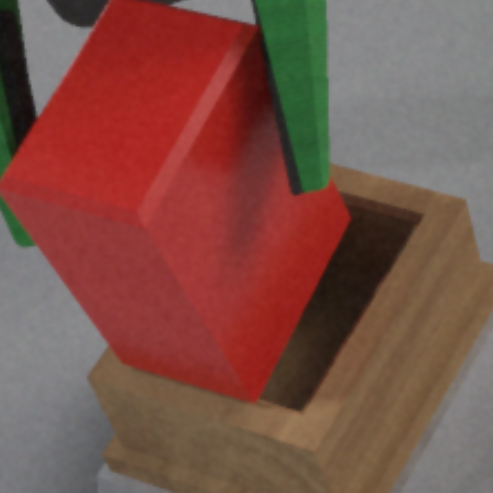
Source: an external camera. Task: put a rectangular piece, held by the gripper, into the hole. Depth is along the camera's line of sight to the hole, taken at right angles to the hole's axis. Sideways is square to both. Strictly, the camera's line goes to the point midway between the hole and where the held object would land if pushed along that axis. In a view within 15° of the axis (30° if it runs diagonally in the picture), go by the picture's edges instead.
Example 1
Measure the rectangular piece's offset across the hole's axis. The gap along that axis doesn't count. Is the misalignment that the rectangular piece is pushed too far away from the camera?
No
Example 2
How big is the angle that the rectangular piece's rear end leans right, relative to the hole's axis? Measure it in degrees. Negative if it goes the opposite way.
-5.3
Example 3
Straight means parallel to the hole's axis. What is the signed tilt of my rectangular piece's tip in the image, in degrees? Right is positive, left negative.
5.3°
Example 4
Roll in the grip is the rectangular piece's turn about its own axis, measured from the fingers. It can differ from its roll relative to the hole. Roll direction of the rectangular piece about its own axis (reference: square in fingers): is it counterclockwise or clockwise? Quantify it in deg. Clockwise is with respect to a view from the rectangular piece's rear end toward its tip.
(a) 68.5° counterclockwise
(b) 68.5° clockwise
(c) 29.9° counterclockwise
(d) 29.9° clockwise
d
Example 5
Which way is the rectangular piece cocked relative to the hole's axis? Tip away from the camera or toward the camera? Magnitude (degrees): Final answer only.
away, 5.6°
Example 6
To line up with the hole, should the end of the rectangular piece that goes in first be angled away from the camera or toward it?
toward
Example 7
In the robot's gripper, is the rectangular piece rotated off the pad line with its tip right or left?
right
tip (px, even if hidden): (240, 294)
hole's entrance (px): (279, 286)
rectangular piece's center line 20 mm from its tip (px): (191, 212)
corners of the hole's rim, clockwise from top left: (262, 176), (415, 218), (299, 407), (140, 357)
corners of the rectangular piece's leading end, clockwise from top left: (227, 198), (341, 228), (254, 397), (137, 362)
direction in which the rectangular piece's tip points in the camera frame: [0.19, 0.54, 0.82]
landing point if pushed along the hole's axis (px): (244, 304)
